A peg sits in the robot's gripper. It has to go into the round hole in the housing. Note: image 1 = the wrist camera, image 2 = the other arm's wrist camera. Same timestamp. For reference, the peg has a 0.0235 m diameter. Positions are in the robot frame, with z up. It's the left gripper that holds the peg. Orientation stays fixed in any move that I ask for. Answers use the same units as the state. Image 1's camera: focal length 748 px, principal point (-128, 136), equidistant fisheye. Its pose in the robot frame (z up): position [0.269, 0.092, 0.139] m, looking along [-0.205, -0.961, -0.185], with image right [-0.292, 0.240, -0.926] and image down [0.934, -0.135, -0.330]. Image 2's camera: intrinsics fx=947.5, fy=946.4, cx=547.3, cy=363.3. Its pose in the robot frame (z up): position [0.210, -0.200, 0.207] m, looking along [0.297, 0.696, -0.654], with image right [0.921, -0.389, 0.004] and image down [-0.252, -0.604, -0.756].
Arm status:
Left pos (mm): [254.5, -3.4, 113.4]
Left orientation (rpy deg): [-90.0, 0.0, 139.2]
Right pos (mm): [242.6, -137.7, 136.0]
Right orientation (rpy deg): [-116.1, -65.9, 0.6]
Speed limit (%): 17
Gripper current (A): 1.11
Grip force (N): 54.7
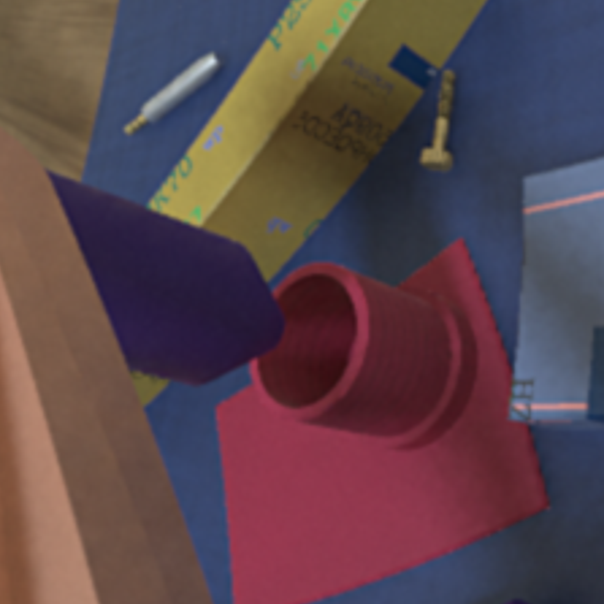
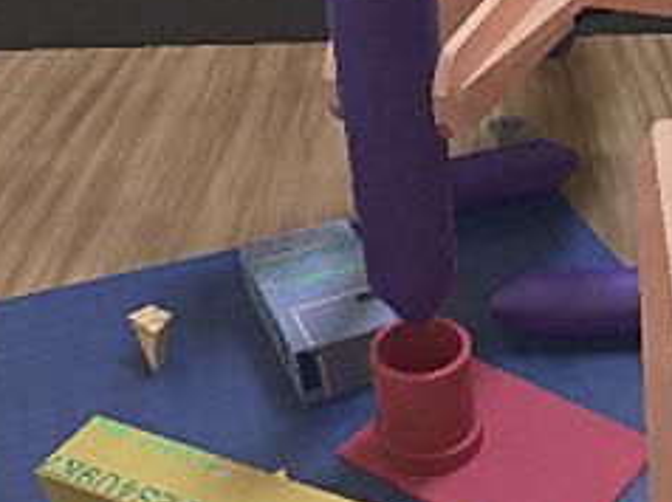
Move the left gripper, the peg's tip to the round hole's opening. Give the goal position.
[254.5, -3.4, 103.7]
